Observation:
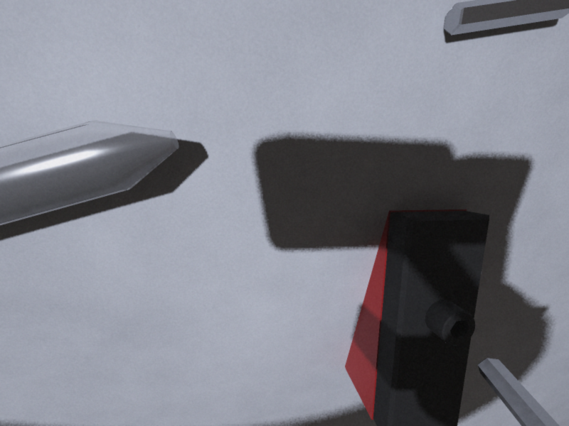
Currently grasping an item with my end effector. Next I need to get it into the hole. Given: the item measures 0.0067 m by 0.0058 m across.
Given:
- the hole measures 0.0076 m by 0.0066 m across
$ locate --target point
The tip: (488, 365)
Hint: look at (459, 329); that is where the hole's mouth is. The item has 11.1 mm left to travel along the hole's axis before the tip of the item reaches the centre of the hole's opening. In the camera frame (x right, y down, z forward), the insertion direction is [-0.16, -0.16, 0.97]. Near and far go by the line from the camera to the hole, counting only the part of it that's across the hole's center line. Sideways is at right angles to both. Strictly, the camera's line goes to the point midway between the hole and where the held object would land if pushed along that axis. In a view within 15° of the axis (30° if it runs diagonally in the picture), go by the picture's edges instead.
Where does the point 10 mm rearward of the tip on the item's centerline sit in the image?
(518, 400)
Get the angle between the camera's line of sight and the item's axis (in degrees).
56
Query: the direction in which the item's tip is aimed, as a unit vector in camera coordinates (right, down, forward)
[0.05, -0.29, 0.96]
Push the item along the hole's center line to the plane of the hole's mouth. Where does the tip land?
(455, 339)
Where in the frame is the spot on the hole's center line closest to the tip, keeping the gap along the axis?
(493, 353)
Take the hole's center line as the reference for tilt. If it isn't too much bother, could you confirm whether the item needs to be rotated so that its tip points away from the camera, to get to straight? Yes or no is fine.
No
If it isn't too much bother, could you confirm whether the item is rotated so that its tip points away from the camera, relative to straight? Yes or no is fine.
Yes
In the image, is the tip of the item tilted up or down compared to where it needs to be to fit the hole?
up
